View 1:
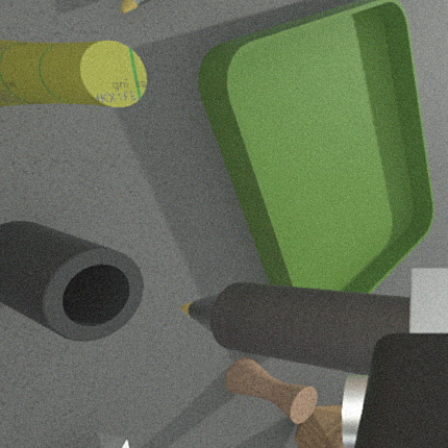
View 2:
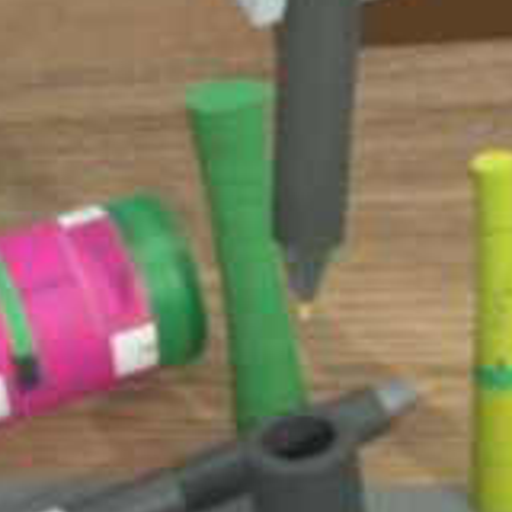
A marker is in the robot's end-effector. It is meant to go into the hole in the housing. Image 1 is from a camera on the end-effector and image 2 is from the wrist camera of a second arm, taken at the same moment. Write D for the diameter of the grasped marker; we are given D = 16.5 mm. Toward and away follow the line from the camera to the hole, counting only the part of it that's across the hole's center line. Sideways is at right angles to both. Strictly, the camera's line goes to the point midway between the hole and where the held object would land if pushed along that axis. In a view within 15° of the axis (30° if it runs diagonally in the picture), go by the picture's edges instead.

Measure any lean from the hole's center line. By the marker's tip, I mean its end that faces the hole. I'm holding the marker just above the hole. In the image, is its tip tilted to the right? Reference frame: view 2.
No
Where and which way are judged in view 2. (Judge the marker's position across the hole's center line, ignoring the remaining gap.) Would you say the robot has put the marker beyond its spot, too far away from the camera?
No
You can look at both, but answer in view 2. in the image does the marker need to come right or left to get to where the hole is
left
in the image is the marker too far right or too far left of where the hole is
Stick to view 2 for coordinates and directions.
too far right
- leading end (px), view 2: (303, 318)
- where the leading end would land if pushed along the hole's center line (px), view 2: (319, 443)
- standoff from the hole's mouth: 34.7 mm
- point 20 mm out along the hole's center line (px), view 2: (289, 367)
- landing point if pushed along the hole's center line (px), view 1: (113, 279)
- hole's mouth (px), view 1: (97, 295)
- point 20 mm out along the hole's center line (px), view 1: (135, 312)
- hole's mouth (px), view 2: (299, 437)
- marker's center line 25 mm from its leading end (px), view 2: (308, 218)
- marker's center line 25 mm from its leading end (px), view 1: (249, 317)
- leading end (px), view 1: (183, 307)
